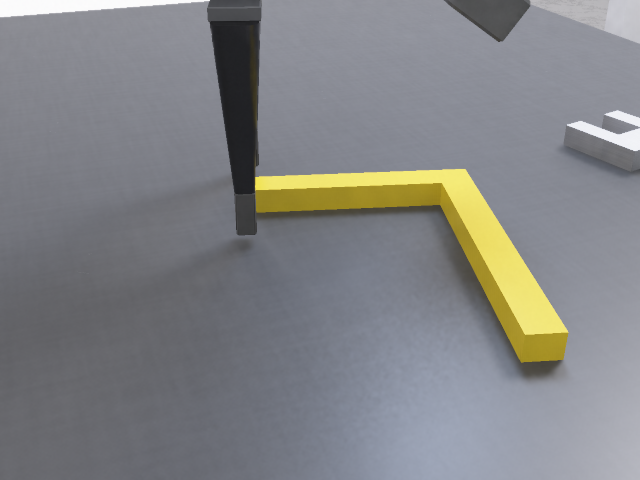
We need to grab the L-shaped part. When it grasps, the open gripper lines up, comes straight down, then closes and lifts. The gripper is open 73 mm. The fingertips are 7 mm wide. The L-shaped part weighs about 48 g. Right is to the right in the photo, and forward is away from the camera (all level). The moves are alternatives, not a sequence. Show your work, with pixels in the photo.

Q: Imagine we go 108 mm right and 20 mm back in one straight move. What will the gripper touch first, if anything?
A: Path of the gripper's tip: (248, 194) to (458, 211)
Height above the table: 5 mm to 5 mm
After 101 mm, a finger hits the L-shaped part at (468, 230).
Answer: The L-shaped part

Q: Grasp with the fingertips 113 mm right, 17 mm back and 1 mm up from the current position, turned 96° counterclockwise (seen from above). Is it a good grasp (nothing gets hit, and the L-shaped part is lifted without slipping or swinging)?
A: Open fingertips: (398, 212) and (535, 202)
Their height above the table: 5 mm
Way in: clear.
The fingers overlap it by 7 mm from their tips.
Width at the pads: 16 mm
Once gripped, the pads press on it head-on.
Weight: about 48 g
Center of mass: (428, 224), 29 mm horizontally from the middle of where it's gripped
The pads can hold that.
Answer: Yes.

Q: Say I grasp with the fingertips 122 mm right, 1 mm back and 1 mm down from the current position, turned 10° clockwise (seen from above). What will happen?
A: Open fingertips: (483, 228) and (475, 169)
Their height above the table: 4 mm
Way in: a finger hits the L-shaped part at (478, 220).
Answer: A finger hits the L-shaped part on the way in.
